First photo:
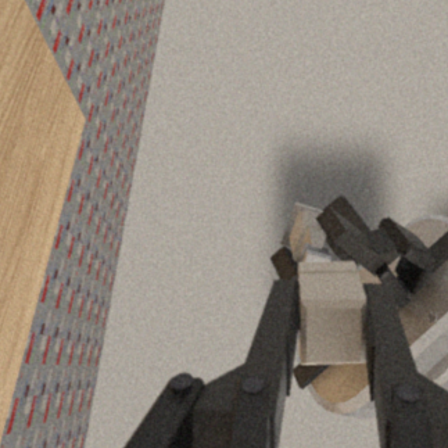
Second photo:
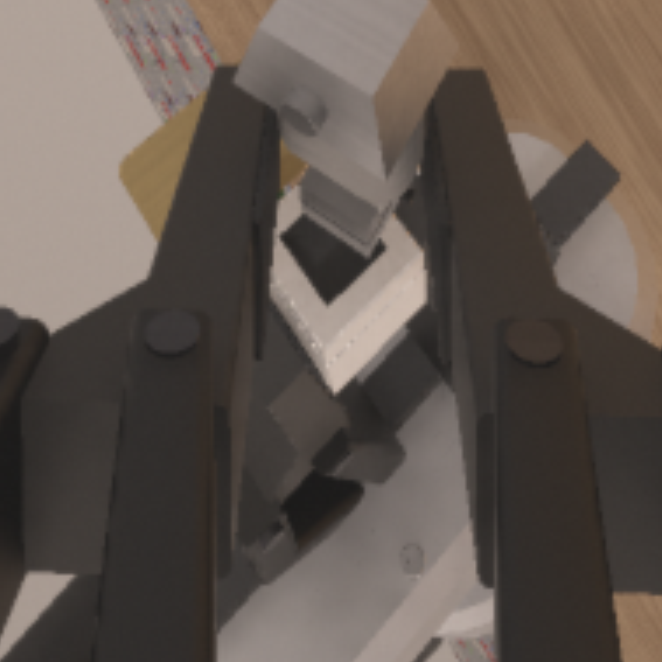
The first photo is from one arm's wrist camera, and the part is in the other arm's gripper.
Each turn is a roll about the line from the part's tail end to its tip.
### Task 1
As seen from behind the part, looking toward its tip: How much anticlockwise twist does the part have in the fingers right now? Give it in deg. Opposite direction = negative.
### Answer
-32
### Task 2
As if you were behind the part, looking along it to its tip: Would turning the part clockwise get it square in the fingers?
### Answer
no
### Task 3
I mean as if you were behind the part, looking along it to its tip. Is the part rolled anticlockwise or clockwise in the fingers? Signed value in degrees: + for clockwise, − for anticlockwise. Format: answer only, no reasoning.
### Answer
32
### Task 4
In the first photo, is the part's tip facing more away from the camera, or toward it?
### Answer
toward
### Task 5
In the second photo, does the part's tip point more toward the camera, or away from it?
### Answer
away
